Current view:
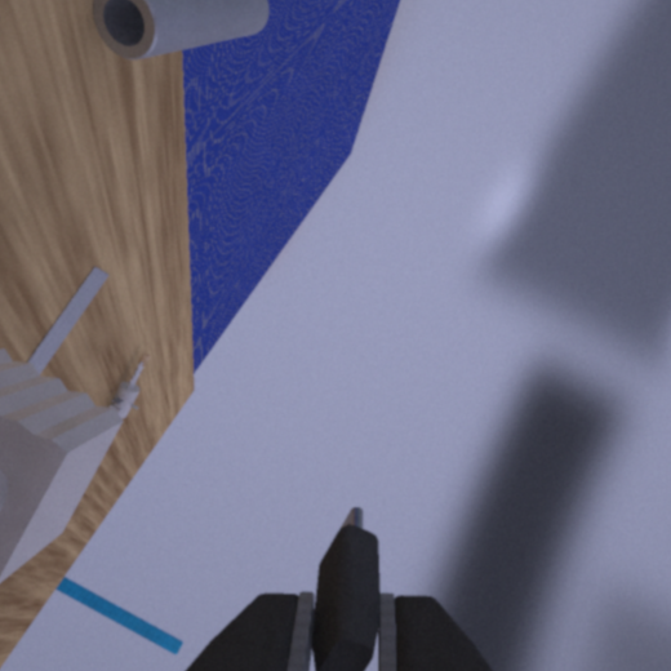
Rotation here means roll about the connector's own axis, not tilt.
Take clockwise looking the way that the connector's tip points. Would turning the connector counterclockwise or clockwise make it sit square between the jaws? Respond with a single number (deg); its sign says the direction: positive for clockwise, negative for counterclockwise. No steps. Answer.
-26

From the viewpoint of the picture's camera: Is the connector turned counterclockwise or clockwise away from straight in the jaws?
clockwise

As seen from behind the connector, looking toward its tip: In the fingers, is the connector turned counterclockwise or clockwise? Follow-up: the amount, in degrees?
26° clockwise
